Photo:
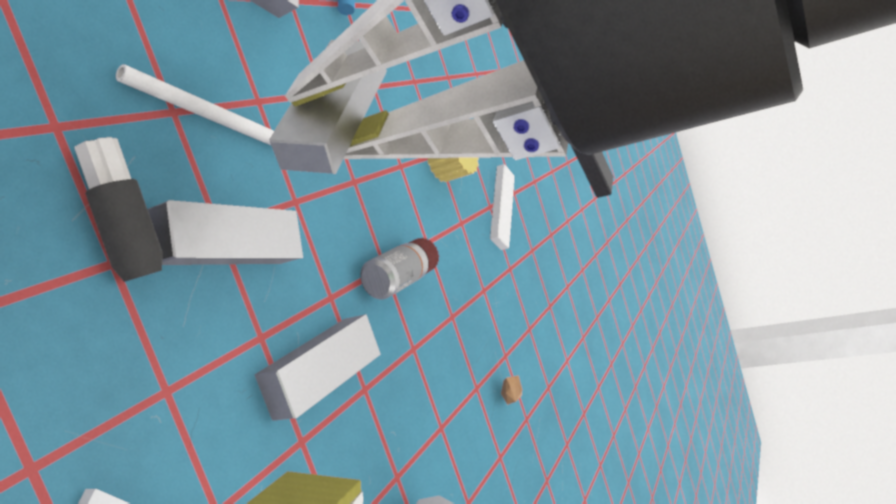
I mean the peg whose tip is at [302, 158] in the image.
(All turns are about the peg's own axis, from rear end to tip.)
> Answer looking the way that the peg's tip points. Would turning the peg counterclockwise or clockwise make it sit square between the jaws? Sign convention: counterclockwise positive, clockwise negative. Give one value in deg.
-23
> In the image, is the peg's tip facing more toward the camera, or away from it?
Toward
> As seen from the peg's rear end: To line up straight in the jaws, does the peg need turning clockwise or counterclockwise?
Clockwise
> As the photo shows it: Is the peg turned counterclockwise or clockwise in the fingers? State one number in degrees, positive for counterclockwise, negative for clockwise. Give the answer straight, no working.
-23
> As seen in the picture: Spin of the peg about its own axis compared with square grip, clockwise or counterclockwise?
Clockwise
